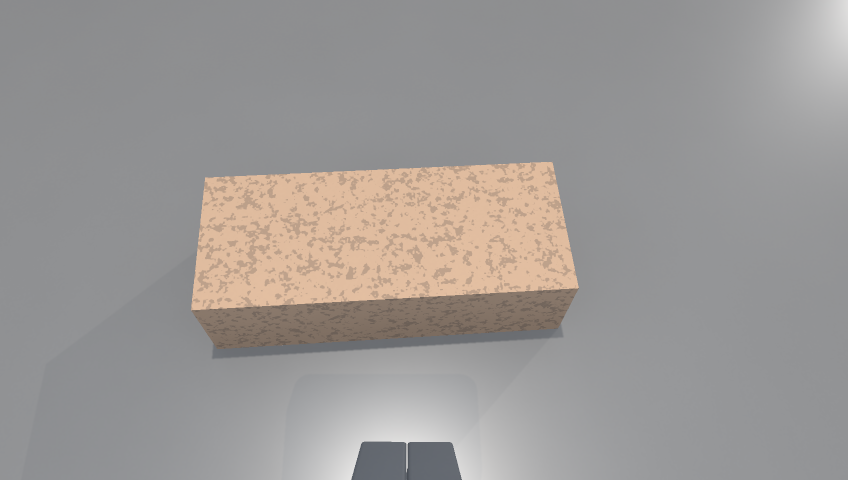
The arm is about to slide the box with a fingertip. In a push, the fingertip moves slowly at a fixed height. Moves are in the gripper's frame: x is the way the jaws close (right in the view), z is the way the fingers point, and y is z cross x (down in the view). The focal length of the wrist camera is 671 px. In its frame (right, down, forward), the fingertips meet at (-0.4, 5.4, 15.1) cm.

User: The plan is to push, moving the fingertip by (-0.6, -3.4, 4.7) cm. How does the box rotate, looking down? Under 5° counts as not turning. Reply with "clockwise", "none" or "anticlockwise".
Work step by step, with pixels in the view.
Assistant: The push goes from (406, 479) to (385, 253).
In the view, it goes mostly up.
The center of mass is at (385, 254). Projected to the push's height, it's at (386, 259).
The push's line passes through the center of mass.
Pushing up, through the center of mass, slides it with almost no turn.
Answer: none
